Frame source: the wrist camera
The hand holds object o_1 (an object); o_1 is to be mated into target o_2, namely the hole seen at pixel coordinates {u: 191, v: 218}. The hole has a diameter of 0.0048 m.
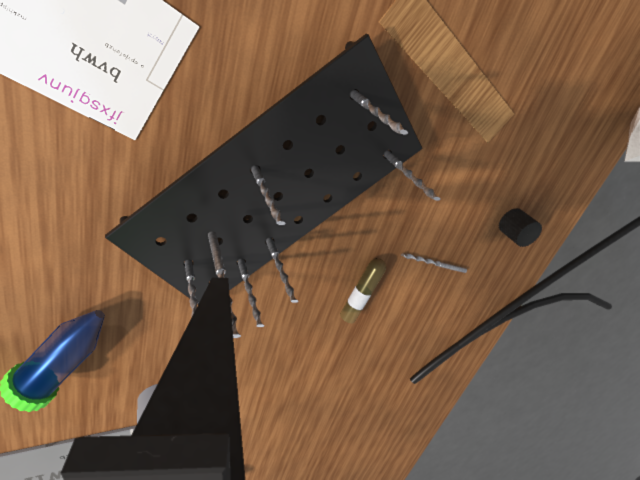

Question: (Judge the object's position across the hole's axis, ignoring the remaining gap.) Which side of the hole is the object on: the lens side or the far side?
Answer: the far side

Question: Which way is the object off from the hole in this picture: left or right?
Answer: right

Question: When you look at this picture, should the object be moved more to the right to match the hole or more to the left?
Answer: left
